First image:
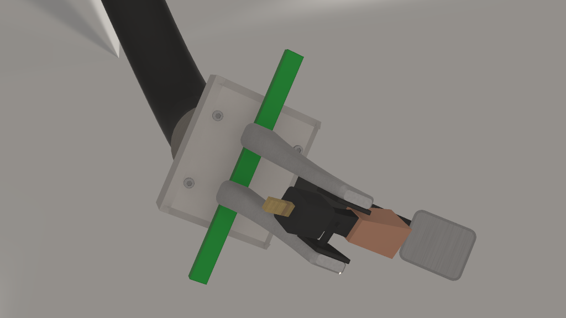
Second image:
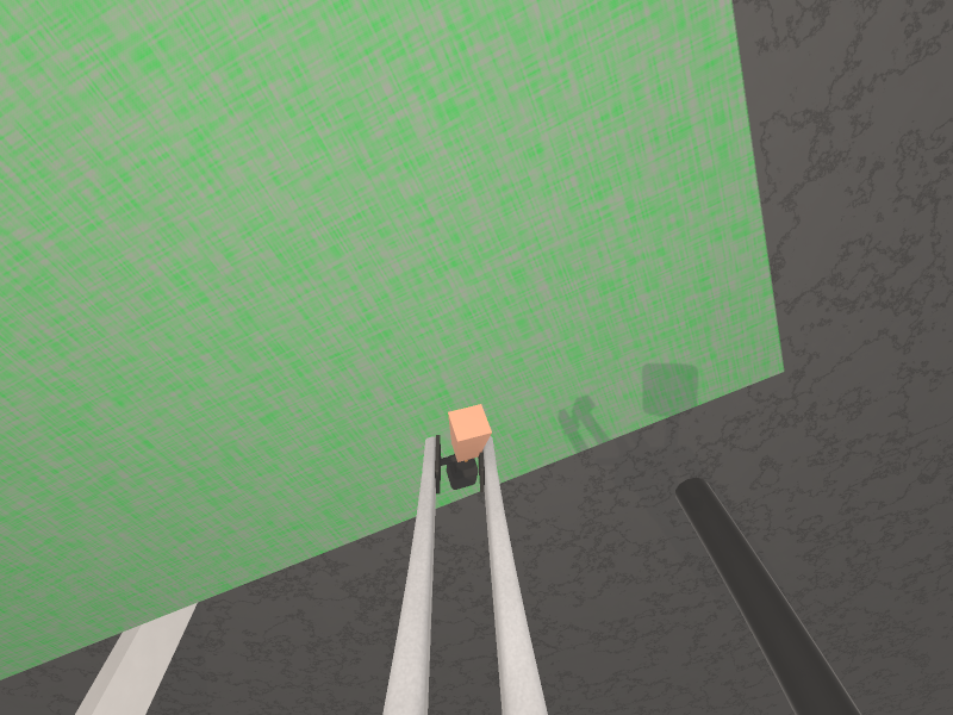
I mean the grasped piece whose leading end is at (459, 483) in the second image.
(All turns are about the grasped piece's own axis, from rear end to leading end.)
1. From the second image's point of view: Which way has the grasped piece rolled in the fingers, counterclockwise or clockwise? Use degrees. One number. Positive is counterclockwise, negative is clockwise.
16.0

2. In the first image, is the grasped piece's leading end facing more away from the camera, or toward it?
toward
